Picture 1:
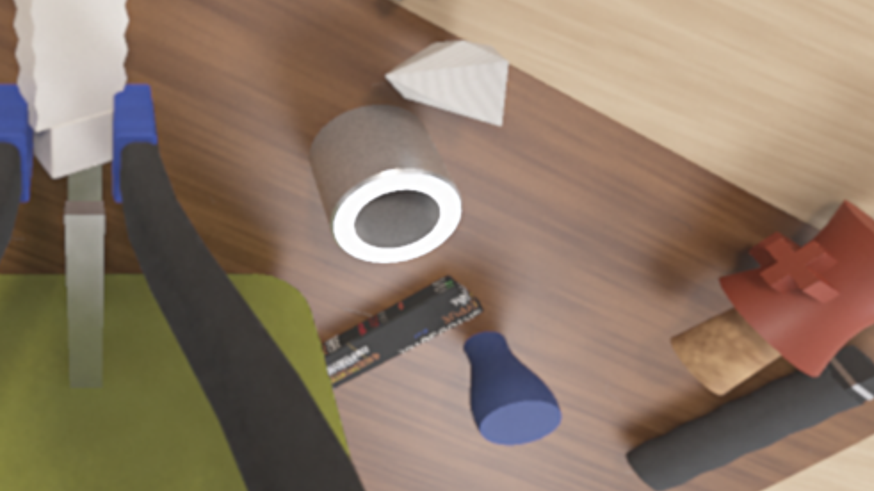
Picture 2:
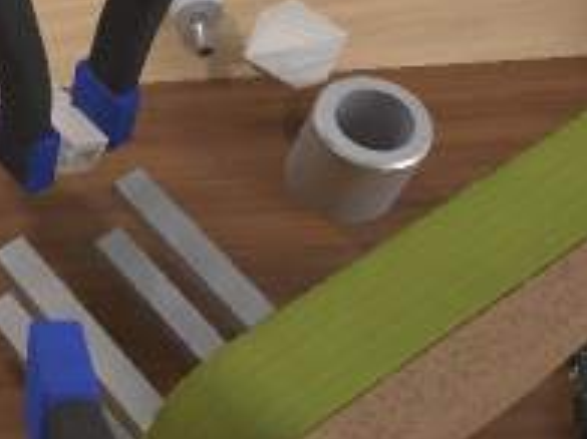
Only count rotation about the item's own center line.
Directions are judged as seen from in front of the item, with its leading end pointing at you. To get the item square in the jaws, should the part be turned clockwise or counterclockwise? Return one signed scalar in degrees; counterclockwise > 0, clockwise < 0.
27

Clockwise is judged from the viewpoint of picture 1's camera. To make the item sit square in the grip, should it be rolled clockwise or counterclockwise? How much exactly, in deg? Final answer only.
Clockwise, 27 degrees
